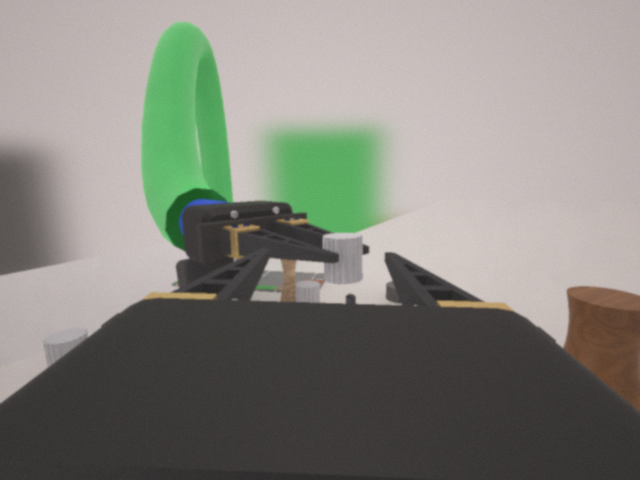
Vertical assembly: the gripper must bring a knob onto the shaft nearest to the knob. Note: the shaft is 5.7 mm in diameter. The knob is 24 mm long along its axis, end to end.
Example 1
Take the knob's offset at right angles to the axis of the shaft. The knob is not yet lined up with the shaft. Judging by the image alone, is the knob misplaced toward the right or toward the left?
Toward the left
